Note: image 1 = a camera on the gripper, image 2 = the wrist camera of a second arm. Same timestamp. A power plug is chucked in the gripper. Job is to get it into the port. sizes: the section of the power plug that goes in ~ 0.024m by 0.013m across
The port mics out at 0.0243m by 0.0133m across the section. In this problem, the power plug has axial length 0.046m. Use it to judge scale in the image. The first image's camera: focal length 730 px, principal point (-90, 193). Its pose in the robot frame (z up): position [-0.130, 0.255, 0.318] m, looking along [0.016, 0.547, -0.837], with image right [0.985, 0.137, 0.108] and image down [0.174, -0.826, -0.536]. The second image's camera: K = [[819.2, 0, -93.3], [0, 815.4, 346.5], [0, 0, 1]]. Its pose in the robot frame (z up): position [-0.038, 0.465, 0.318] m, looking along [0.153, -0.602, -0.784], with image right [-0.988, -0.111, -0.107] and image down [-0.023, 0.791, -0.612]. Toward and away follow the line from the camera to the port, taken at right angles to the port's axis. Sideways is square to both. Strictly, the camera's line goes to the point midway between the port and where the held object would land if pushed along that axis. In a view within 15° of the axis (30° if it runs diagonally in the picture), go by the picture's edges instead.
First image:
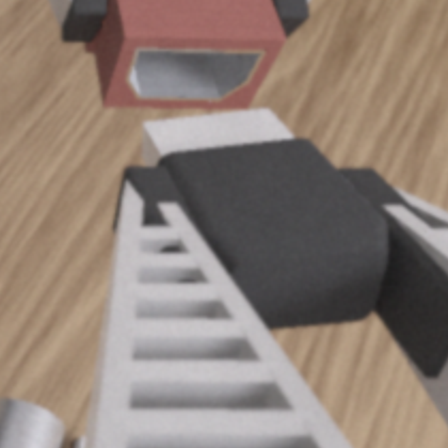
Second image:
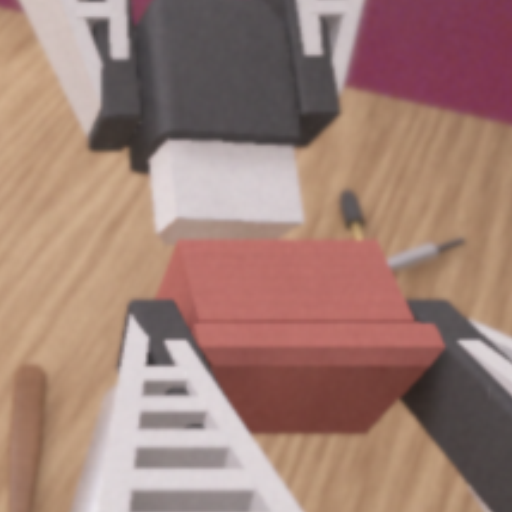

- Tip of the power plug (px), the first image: (202, 143)
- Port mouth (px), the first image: (189, 75)
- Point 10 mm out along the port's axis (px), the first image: (199, 111)
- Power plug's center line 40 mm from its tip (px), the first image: (286, 269)
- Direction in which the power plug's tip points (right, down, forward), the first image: [0.00, -0.54, 0.84]
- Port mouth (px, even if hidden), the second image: (255, 281)
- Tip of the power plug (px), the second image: (222, 234)
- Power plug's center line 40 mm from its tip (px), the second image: (199, 42)
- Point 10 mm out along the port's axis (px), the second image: (241, 238)
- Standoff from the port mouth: 15 mm
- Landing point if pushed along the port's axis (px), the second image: (241, 297)
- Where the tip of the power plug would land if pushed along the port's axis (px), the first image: (187, 89)
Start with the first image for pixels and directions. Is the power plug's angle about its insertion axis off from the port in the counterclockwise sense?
Yes.
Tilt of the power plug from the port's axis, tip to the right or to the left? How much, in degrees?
Left, 11°
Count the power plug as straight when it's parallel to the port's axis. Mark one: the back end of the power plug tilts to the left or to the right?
right
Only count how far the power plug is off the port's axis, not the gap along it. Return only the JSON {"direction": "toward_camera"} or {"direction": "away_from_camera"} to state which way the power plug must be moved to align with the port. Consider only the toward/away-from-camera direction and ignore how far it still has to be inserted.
{"direction": "toward_camera"}
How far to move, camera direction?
4 mm toward the camera.
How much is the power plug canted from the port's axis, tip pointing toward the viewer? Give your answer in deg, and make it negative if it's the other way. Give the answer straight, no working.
-19
